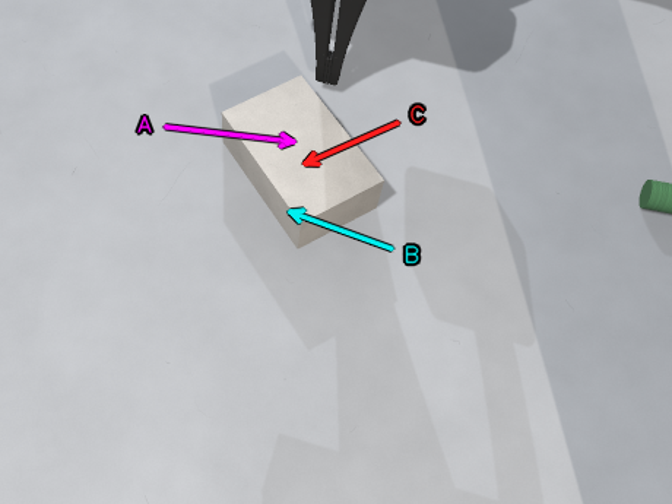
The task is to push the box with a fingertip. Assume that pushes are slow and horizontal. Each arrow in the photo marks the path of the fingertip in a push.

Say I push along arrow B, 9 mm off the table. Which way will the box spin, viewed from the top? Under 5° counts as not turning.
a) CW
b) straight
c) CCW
a
